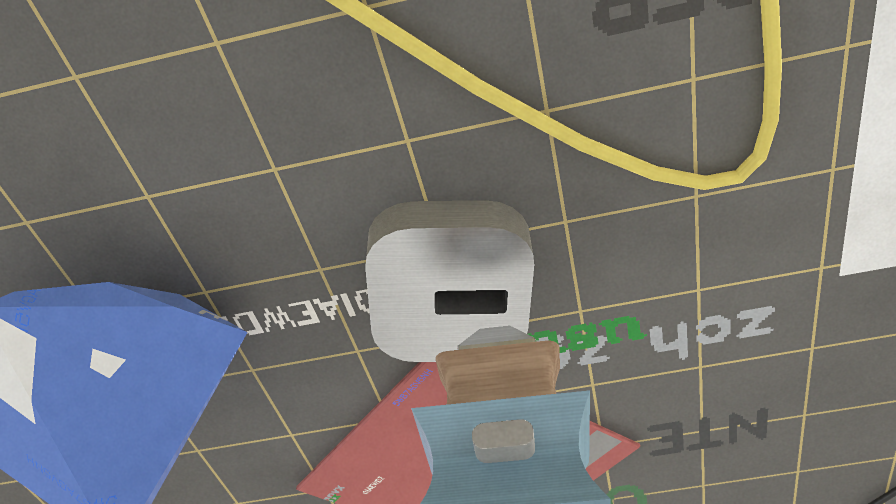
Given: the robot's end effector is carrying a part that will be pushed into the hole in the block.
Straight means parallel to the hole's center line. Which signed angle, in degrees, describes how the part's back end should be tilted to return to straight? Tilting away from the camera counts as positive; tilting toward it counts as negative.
-7°
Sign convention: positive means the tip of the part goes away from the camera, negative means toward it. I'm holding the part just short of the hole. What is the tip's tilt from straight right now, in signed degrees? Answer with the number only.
-7
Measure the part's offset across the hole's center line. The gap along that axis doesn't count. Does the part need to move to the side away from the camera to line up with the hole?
Yes
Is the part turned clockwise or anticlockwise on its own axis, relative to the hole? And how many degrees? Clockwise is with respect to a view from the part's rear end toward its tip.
Anticlockwise, 8 degrees
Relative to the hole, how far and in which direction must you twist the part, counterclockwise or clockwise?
Twist it 8° clockwise.
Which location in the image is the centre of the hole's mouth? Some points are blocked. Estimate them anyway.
(471, 302)
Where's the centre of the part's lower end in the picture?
(495, 331)
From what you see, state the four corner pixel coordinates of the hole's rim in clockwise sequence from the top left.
(434, 290), (508, 289), (506, 313), (434, 314)
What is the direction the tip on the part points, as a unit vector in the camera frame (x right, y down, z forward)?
[-0.03, -0.73, 0.69]
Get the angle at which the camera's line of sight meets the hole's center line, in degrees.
44 degrees
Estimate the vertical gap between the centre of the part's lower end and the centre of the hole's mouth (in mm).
11.2 mm
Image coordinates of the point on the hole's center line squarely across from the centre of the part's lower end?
(473, 339)
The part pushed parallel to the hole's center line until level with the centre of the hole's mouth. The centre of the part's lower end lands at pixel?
(491, 294)
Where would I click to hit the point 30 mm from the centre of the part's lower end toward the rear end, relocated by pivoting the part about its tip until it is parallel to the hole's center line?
(507, 452)
